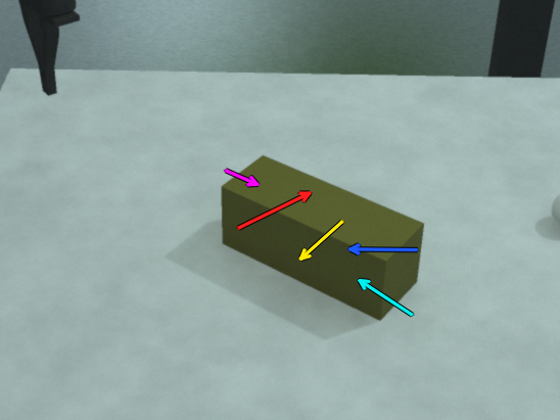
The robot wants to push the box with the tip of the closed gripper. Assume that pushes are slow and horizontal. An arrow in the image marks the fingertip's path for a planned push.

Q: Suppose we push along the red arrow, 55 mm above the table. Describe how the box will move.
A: It slides, and turns clockwise by about 30° (seen from above).

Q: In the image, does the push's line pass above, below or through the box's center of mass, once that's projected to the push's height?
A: Above it

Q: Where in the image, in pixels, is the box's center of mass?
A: [318, 234]

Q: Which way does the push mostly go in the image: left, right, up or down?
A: right

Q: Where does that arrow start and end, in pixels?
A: From [238, 227] to [309, 193]
